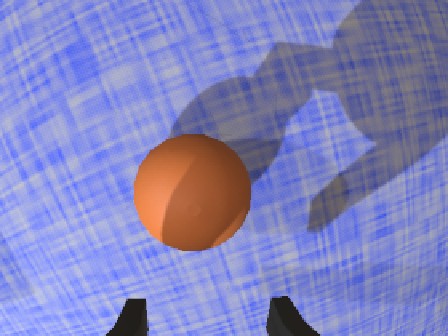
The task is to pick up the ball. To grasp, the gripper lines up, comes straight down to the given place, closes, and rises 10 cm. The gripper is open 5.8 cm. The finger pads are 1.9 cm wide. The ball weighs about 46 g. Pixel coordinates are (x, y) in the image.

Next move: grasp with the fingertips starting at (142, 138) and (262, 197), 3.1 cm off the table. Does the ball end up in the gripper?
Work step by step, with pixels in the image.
Way in: clear.
The fingers overlap it by 2.1 cm from their tips.
Width at the pads: 4.9 cm
Once gripped, the pads press on it about 15° from head-on.
Weight: about 46 g
Center of mass: (192, 192), 1.3 cm horizontally from the middle of where it's gripped
The pads can hold that.
Answer: Yes
